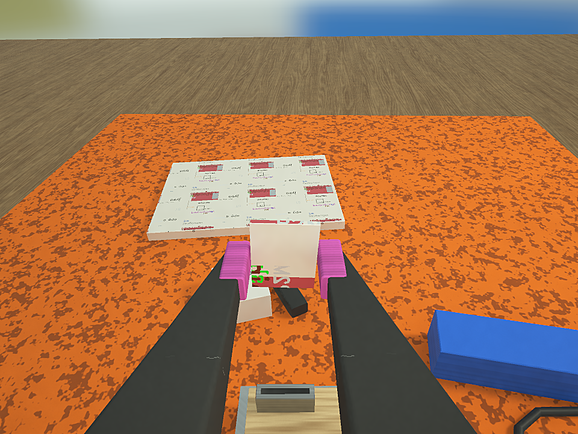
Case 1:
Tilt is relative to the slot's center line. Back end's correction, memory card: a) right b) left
b
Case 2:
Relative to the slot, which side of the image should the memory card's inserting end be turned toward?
Right
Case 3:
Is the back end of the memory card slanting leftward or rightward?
It slants rightward.
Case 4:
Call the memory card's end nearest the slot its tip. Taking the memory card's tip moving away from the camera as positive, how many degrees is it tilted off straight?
2°
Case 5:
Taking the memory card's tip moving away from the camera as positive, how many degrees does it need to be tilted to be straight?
-2°
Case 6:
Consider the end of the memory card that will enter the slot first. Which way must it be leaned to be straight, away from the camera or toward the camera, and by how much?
Toward the camera, 2°
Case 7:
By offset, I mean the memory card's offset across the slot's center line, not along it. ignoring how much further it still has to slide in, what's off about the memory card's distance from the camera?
it's too far
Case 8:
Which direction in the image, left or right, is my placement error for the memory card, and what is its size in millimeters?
Right, 1.5 mm
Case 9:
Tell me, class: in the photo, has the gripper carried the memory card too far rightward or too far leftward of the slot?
It has carried it too far rightward.
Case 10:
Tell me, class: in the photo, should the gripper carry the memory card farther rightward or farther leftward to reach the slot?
It should carry it farther leftward.
